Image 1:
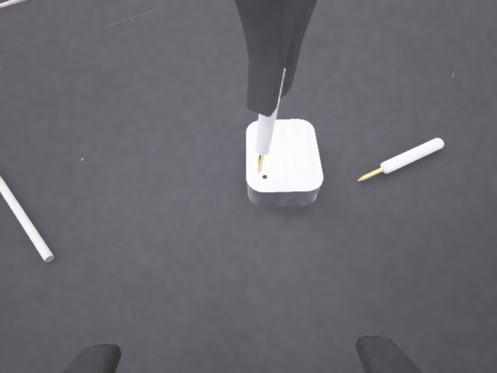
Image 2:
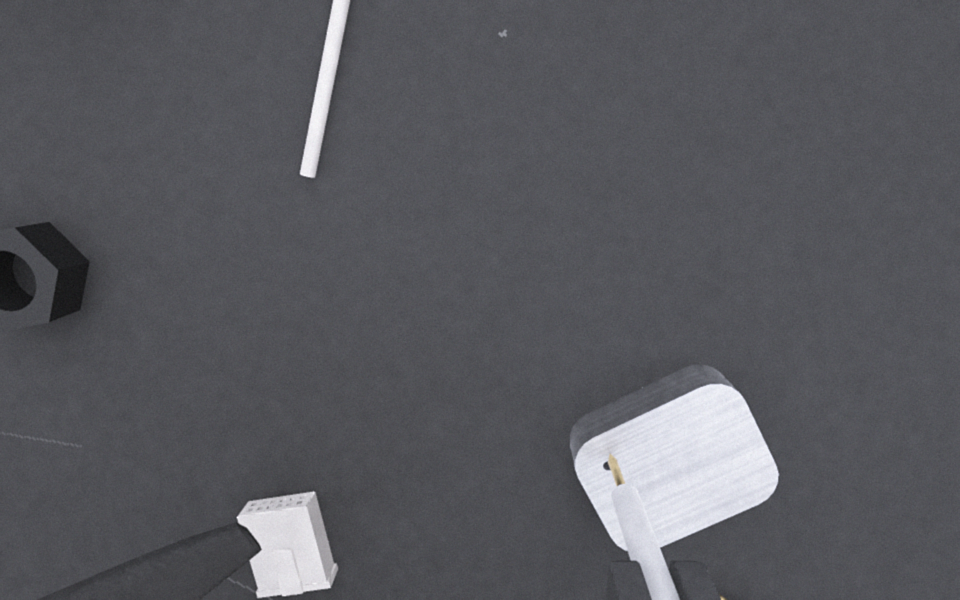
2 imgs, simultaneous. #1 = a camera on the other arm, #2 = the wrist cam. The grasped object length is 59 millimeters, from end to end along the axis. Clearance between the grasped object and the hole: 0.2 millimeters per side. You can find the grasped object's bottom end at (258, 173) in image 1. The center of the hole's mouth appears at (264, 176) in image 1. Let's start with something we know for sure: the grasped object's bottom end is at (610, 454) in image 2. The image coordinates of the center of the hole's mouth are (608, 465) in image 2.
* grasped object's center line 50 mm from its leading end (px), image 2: (659, 592)
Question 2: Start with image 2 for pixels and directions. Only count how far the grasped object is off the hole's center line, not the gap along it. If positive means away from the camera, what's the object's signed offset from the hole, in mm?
-3.3 mm
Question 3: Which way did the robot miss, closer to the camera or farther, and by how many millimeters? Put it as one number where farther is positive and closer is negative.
-3.3 mm
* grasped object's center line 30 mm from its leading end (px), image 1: (265, 131)
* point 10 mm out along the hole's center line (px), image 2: (614, 484)
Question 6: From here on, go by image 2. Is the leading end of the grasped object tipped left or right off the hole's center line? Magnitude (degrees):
0°
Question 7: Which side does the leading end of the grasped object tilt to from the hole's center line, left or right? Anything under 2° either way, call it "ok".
ok
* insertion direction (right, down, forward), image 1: [0.04, 0.53, 0.85]
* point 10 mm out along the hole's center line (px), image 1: (265, 164)
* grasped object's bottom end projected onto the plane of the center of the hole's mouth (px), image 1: (258, 173)
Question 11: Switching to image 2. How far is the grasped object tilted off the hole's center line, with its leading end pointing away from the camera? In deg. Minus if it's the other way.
-5
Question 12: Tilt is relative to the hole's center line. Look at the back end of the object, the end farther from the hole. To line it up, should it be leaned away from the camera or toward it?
Toward it
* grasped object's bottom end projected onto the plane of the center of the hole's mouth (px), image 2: (609, 453)
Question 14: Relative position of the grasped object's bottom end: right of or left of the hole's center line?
right
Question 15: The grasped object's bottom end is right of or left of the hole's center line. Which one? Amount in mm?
right, 1.4 mm
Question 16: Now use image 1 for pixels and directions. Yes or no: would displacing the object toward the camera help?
Yes
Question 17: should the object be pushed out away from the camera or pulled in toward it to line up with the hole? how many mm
pulled in toward the camera, 1.8 mm
